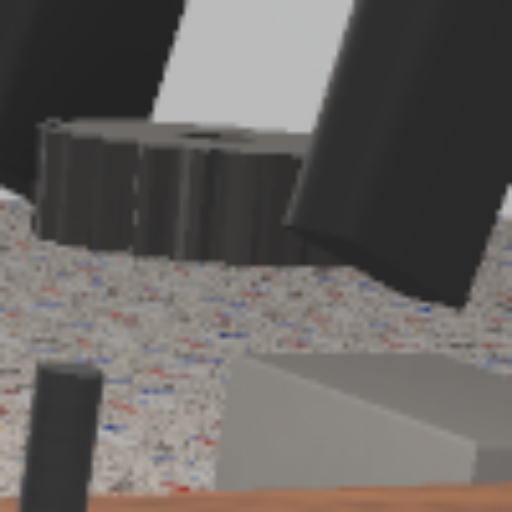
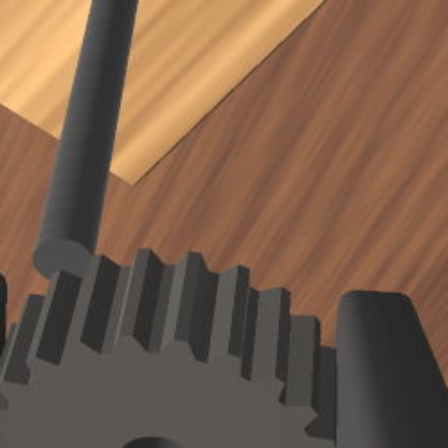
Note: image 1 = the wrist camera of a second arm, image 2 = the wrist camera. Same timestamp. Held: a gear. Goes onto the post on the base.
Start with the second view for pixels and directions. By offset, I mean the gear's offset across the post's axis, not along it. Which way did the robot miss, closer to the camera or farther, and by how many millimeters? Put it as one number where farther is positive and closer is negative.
-1.7 mm
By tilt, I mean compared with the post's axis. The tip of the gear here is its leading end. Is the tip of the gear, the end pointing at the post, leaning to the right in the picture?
Yes
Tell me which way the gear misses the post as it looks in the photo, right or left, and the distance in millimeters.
Right, 10.7 millimeters
